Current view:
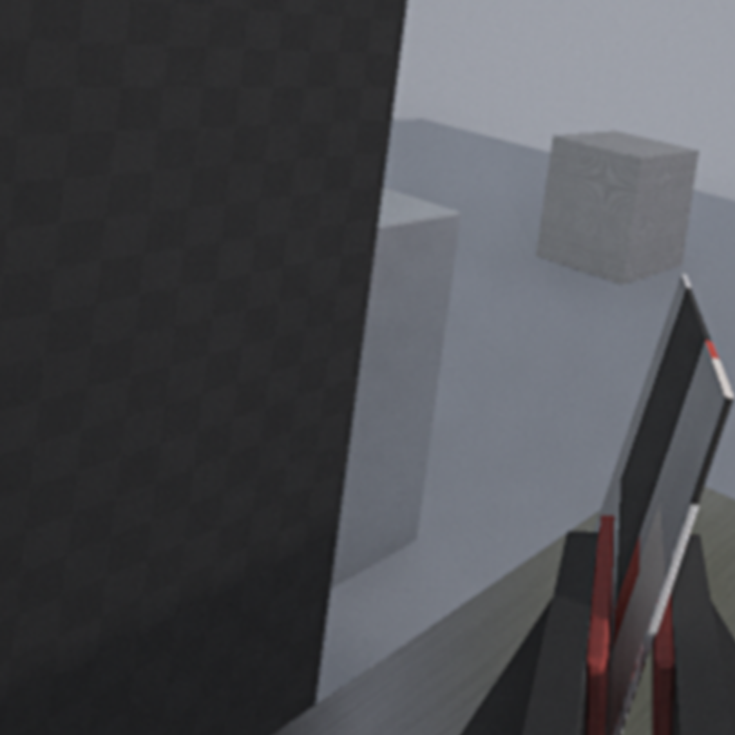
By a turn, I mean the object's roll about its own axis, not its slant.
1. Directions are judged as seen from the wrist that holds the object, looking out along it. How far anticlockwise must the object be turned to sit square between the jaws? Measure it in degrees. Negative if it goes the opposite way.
18.1
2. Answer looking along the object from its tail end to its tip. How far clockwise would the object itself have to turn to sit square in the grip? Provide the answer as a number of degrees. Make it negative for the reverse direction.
-18.1
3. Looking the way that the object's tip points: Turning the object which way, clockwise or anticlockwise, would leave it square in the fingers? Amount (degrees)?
anticlockwise, 18.1°
